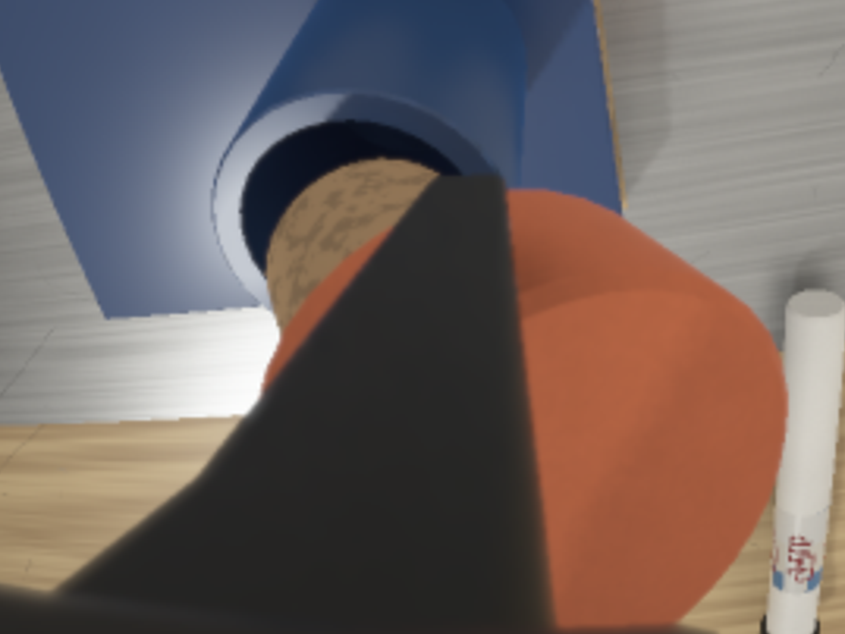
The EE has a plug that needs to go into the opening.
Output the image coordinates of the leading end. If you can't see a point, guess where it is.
[374, 264]
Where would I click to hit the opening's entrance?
[360, 232]
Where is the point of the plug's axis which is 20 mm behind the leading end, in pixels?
[448, 362]
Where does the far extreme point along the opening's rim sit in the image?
[336, 324]
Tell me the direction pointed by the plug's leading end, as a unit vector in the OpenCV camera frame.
[-0.47, -0.29, 0.84]
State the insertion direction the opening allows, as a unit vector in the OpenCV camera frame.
[-0.01, -0.47, 0.88]
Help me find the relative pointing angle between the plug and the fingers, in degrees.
30
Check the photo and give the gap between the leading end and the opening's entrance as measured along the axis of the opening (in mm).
6.4
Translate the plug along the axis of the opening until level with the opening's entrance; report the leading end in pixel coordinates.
[383, 229]
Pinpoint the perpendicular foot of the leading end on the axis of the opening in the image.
[350, 267]
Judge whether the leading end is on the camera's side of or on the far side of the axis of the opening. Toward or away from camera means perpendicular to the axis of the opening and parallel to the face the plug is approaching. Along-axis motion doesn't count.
Camera's side
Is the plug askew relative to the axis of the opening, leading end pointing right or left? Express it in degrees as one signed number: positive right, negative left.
-23
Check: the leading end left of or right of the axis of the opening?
Right
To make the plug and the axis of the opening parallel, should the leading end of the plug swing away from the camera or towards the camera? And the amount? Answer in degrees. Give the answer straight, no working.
17° towards
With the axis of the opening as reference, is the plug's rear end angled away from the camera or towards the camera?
Towards
